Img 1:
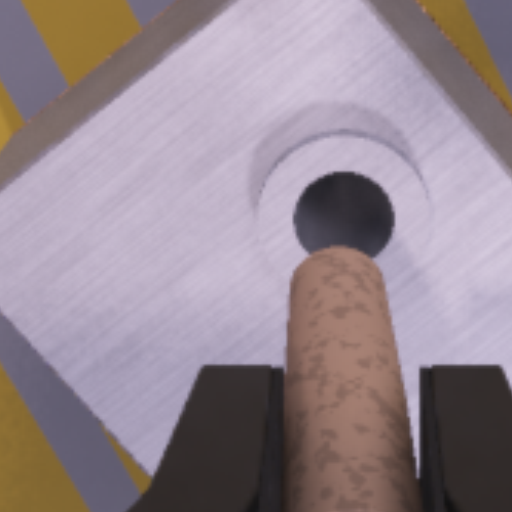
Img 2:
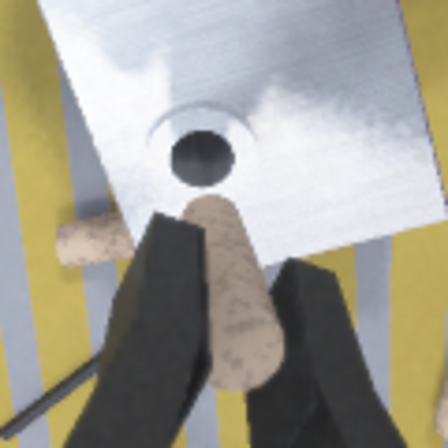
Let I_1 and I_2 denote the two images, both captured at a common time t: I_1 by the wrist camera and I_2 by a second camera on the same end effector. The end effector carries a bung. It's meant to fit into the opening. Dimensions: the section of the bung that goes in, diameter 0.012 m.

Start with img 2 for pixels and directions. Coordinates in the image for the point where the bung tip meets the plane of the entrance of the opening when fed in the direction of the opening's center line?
(206, 158)
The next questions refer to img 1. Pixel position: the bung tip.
(337, 288)
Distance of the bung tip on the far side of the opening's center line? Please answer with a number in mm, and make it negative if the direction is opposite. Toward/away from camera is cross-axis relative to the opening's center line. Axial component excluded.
0.6
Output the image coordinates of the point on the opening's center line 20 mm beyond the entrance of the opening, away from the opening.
(343, 276)
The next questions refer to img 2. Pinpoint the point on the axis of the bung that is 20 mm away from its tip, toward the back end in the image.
(220, 271)
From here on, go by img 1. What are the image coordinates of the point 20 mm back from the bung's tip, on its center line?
(344, 398)
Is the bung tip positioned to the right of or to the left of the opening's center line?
left
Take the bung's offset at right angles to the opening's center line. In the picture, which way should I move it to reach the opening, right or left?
right
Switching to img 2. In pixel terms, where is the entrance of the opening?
(202, 159)
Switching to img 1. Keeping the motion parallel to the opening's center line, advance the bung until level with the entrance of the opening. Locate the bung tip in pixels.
(338, 224)
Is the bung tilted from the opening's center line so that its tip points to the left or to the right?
left
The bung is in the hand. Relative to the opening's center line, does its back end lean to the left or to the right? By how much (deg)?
right, 3 degrees
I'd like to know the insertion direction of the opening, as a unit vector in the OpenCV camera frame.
[0.00, -0.19, 0.98]
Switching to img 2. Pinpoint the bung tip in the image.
(210, 222)
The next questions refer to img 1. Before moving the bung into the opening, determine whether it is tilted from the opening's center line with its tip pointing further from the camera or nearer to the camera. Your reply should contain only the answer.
nearer
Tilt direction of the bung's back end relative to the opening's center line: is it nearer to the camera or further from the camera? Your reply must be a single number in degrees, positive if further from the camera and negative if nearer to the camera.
11
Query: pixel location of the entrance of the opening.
(343, 219)
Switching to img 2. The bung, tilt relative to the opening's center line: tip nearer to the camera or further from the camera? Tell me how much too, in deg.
further, 11 degrees
